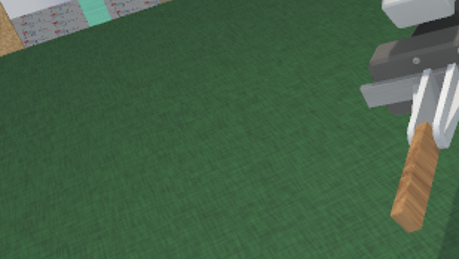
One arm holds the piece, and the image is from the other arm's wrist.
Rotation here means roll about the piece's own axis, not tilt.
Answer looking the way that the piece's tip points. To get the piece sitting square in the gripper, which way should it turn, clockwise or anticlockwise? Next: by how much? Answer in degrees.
17° anticlockwise
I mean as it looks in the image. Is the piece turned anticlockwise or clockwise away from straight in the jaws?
Anticlockwise
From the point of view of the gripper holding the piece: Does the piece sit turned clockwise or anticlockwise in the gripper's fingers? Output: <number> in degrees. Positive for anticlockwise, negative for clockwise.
-17
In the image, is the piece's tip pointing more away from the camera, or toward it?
Toward
